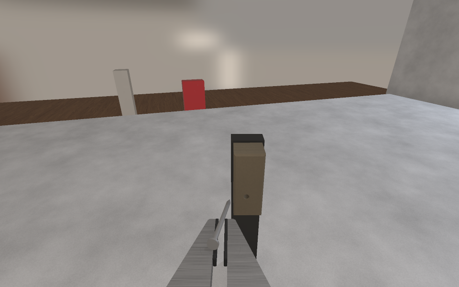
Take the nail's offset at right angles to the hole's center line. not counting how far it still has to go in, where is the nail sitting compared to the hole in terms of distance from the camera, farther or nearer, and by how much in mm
farther, 1.1 mm

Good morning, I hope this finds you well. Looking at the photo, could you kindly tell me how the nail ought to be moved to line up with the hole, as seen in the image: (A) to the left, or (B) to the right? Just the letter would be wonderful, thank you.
B

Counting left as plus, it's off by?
8.8 mm

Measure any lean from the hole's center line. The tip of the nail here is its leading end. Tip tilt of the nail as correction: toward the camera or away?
As correction, the tip should be tilted 11° toward the camera.

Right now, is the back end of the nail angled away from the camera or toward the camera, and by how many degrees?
Toward the camera, 11 degrees

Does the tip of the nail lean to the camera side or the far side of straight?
It leans to the far side, by 11°.

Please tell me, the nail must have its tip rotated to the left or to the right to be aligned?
To the left.

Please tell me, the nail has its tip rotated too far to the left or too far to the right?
Too far to the right.
